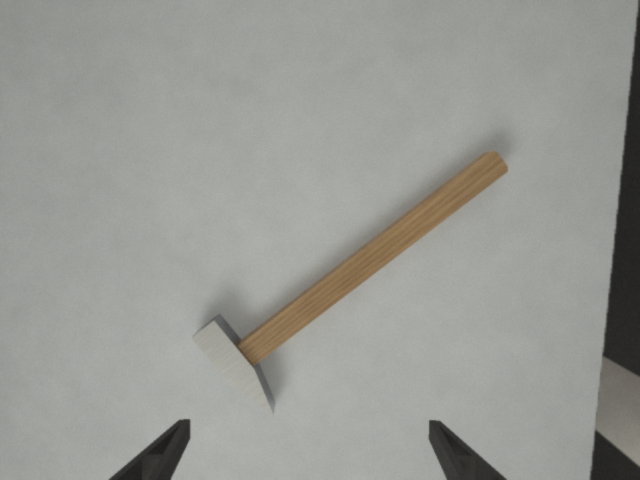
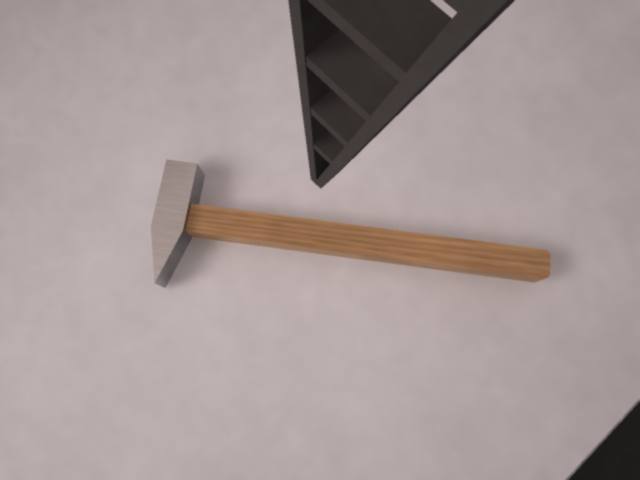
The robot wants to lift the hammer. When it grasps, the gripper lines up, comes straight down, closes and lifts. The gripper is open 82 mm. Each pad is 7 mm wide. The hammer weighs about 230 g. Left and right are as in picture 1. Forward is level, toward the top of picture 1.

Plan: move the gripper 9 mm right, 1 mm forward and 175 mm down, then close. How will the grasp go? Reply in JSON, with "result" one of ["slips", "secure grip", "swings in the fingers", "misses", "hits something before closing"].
{"result": "swings in the fingers"}

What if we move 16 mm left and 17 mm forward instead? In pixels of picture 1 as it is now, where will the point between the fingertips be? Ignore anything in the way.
(262, 380)

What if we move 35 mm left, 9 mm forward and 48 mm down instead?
(230, 357)

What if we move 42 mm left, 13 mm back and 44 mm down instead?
(213, 407)

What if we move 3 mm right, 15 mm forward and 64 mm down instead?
(316, 331)
